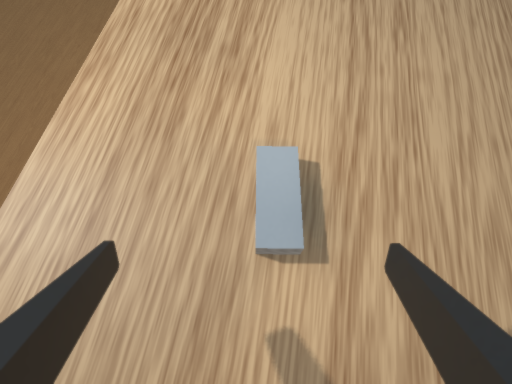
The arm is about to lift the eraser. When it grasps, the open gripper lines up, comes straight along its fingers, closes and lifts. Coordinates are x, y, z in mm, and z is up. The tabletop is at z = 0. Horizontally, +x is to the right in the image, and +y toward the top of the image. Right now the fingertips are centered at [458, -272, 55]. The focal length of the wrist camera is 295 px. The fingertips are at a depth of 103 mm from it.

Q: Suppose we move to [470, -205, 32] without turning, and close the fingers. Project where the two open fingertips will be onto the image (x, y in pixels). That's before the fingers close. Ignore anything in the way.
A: [183, 133] and [366, 135]

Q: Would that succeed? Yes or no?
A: No

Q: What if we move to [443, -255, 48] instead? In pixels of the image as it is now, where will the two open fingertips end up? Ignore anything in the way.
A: [93, 214] and [332, 217]

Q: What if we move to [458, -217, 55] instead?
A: [142, 123] and [363, 126]

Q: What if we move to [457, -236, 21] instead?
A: [156, 197] and [343, 199]

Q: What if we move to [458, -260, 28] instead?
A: [147, 239] and [357, 241]

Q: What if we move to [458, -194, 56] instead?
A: [149, 80] and [356, 83]
